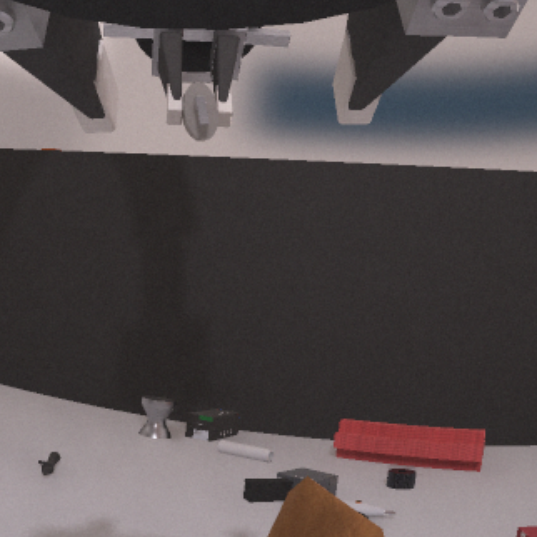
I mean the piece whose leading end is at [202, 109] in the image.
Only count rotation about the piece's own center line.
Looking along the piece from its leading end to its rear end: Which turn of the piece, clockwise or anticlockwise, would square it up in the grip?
clockwise
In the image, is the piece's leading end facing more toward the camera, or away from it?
toward
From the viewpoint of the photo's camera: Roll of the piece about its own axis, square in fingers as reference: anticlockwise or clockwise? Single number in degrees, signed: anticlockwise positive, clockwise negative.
12
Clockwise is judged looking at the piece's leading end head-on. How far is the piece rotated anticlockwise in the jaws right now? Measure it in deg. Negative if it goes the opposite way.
12
